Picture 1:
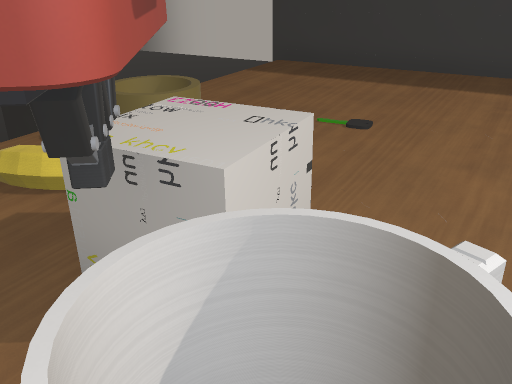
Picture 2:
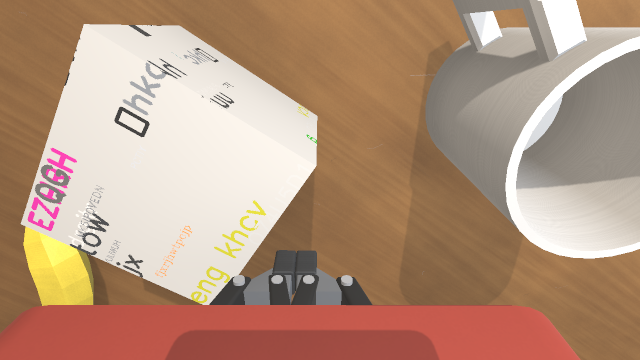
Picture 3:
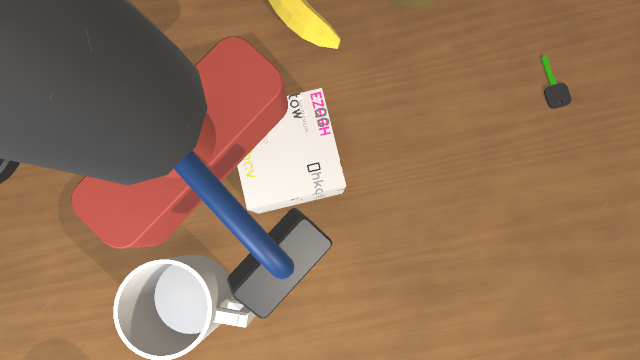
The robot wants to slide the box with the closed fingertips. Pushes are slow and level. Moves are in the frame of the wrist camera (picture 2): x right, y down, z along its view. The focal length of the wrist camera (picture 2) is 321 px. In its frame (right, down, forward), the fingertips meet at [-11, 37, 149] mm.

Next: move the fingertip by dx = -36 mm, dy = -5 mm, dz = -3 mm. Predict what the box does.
It slides, and turns clockwise by about 15° (seen from above).
